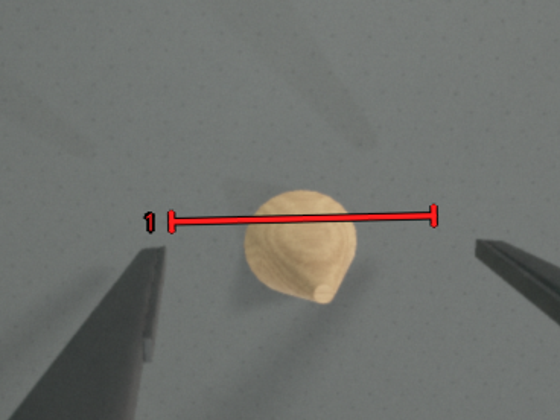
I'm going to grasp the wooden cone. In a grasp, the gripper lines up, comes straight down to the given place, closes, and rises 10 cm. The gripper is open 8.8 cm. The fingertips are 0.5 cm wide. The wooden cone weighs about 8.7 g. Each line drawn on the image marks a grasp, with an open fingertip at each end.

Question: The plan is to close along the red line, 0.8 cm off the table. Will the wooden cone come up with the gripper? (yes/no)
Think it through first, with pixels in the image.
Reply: Open fingertips: (171, 221) and (433, 215)
Way in: clear.
The fingers overlap it by 0.8 cm from their tips.
They meet a corner or a slope.
That's too steep for friction to hold.
Answer: no
